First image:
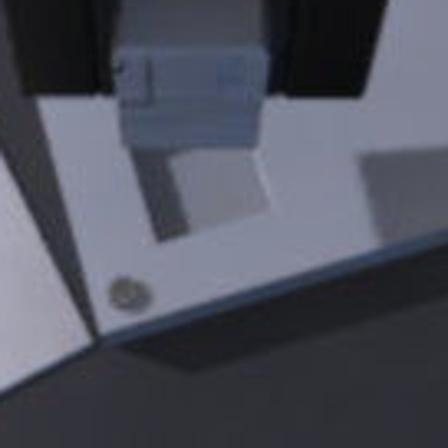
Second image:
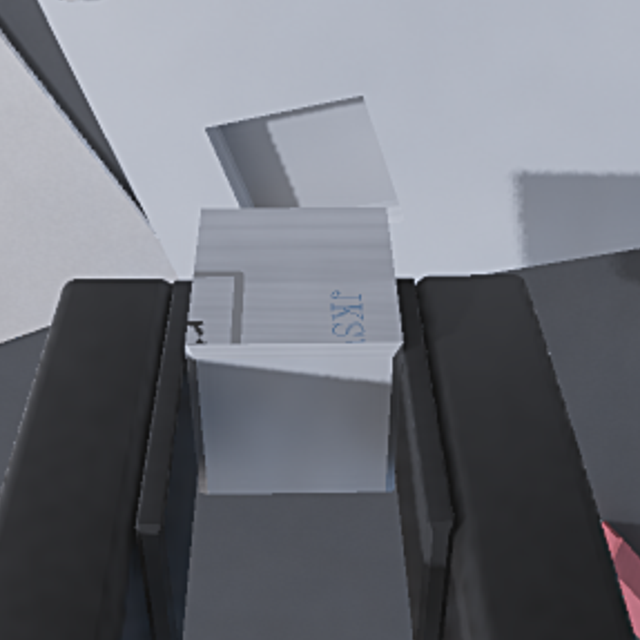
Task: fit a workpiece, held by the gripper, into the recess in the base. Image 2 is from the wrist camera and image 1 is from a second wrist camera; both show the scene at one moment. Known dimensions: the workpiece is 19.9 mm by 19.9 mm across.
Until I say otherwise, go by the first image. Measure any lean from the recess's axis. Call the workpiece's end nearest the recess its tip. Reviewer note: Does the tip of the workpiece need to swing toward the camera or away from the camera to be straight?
The tip needs to swing 6° away from the camera.
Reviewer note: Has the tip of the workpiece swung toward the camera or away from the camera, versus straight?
The tip has swung 6° toward the camera.
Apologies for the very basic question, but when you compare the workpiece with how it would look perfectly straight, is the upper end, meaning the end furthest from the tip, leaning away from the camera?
Yes
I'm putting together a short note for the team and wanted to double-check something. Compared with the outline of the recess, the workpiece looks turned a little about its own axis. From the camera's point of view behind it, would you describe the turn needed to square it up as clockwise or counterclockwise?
Counterclockwise
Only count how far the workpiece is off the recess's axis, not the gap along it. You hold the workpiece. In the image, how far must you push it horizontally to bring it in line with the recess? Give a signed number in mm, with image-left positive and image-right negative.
+1 mm
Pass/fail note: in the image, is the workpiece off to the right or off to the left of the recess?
Off to the right
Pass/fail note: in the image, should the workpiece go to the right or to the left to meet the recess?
To the left
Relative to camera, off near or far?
Far
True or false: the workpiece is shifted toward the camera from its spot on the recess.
False
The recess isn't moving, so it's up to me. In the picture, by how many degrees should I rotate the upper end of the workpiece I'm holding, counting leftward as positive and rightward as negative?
7°
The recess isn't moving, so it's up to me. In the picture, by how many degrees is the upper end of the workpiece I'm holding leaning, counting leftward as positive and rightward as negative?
-7°
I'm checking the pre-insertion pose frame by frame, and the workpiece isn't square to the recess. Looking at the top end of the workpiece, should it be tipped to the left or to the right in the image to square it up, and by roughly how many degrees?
To the left, about 7°
